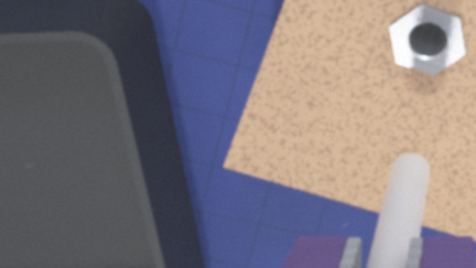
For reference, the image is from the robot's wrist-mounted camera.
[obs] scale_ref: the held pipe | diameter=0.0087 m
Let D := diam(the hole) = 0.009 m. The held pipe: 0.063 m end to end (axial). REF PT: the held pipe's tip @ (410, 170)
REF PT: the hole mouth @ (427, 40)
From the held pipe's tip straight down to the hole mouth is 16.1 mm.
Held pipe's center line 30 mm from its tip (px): (393, 251)
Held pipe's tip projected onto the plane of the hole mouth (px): (415, 131)
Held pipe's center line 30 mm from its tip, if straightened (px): (399, 264)
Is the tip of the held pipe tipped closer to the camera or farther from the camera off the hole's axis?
Farther
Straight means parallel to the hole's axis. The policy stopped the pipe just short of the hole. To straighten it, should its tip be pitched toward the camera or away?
Its tip should be pitched toward the camera.
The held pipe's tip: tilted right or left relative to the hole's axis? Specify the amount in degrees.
Right, 2.5°
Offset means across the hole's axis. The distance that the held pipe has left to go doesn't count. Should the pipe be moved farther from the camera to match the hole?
No
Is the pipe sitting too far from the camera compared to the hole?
Yes
